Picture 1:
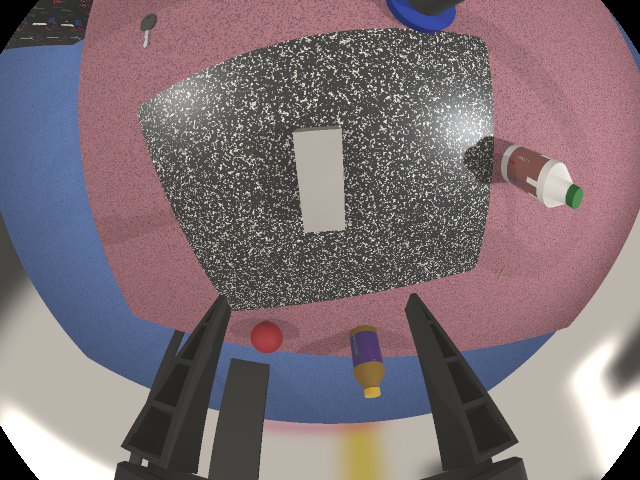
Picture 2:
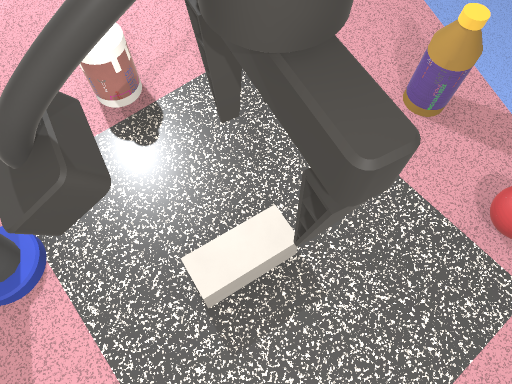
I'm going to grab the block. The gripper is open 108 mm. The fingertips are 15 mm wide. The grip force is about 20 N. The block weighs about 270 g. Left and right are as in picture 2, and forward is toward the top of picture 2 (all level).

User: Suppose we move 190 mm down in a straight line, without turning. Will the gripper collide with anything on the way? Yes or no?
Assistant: No
